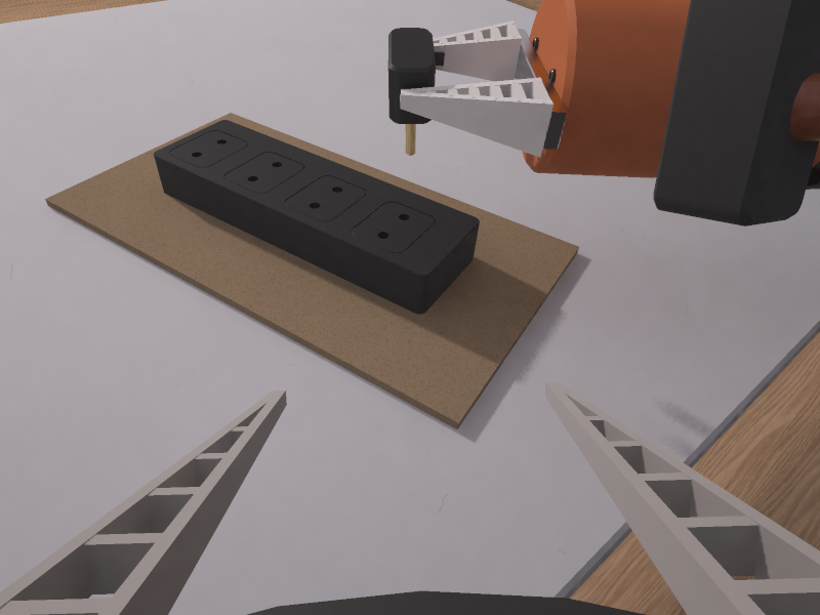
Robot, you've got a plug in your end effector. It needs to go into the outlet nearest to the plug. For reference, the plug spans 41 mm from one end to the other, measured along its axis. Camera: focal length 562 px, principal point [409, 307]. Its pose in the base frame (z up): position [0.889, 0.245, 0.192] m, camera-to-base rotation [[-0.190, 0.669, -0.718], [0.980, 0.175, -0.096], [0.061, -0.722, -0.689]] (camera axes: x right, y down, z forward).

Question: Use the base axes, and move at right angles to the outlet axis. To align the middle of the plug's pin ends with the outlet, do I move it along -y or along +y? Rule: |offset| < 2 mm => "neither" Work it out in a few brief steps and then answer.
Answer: Move right ≈ -5.2 mm, along [-0.17, 0.99, 0.00]
Move farther from the camera ≈ -0.6 mm, along [-0.99, -0.17, 0.00]
y: -5.2 × 0.99 + -0.6 × -0.17 = -5.0 mm
=> -y
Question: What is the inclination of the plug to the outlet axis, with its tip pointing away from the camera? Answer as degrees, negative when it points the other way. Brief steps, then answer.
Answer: Tip at [410, 141]
30 mm back along its center line: [410, 74]
If it were straight, that would be at [414, 72]
The difference has a component of 2.3 px closer to the camera
At about 0.96 px/mm, that's 2.3 / 0.96 = 2.4 mm
Its top leans asin(2.4 / 30) = 5° that way, so its tip points farther from the camera
=> 5
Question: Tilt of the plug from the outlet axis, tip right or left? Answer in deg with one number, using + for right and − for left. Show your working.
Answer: Tip at [410, 141]
30 mm back along its center line: [410, 74]
If it were straight, that would be at [414, 72]
The difference has a component of 3.6 px left
At about 2.49 px/mm, that's 3.6 / 2.49 = 1.4 mm
Its top leans asin(1.4 / 30) = 3° that way, so its tip points right
=> 3
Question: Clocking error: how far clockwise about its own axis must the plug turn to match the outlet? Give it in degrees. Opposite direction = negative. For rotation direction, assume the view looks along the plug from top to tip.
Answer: 33
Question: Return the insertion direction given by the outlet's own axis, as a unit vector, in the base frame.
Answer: [0.00, 0.00, -1.00]
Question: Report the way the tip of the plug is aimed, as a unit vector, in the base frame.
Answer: [-0.09, 0.03, -1.00]
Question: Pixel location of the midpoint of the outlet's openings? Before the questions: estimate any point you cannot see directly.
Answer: [393, 225]
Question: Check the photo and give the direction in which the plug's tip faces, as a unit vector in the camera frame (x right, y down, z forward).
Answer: [-0.01, 0.67, 0.74]
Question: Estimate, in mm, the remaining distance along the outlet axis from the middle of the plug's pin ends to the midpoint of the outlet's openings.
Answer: 45.3 mm
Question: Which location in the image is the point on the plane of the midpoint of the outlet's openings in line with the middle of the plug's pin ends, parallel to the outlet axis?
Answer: [404, 225]
